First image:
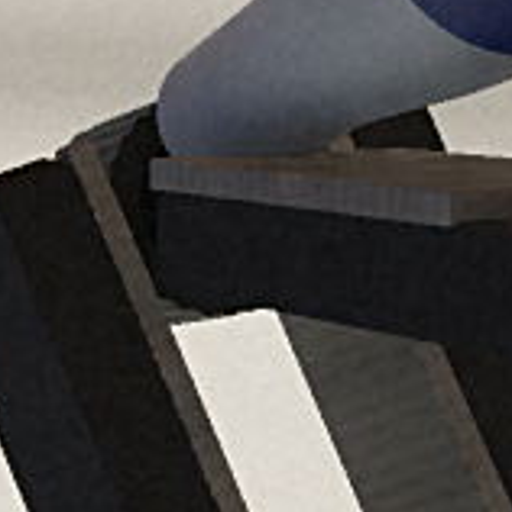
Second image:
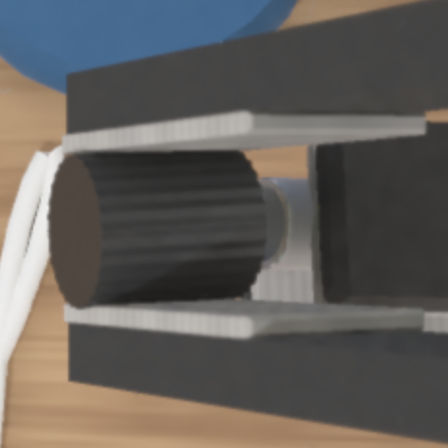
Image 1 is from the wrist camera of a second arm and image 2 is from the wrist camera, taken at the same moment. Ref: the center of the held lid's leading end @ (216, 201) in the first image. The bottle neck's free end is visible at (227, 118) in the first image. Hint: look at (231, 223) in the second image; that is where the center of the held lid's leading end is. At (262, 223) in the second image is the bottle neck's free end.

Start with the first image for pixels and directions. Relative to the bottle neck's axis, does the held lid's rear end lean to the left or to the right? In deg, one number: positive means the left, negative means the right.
-1
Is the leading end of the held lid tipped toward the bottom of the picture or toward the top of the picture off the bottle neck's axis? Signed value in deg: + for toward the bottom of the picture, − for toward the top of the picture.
8
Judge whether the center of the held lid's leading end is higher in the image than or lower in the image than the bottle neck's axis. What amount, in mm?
Lower, 4.5 mm
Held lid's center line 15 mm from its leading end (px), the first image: (151, 219)
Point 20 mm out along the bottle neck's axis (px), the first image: (136, 183)
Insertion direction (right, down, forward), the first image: [0.24, -0.24, -0.94]
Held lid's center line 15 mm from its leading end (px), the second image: (113, 230)
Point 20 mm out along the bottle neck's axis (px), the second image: (119, 221)
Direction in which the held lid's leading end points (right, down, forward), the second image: [0.97, -0.07, 0.22]
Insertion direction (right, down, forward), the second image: [0.94, -0.02, 0.35]
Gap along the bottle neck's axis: 7.6 mm
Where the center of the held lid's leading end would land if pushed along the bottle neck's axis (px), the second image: (285, 223)
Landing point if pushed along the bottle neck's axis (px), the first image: (253, 177)
